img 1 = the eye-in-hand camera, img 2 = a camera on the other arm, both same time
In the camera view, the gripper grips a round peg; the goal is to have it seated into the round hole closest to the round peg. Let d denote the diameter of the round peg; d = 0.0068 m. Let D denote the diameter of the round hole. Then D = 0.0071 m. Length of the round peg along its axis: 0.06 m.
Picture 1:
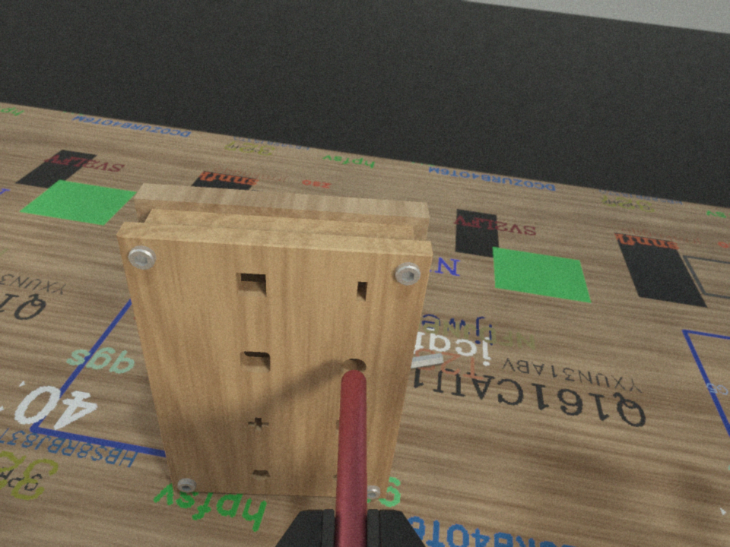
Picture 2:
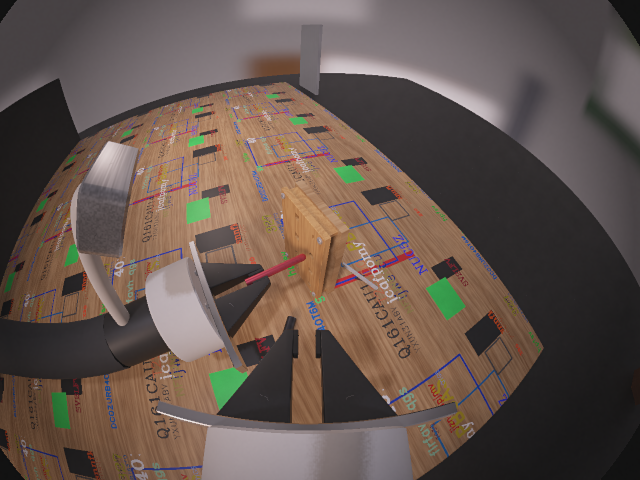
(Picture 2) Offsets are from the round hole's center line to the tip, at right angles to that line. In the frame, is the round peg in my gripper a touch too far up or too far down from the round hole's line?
up
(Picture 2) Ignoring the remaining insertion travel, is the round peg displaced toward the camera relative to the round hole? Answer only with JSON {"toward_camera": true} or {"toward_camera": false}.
{"toward_camera": true}
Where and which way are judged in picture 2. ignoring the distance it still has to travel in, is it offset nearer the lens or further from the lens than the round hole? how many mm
nearer the lens, 3.8 mm
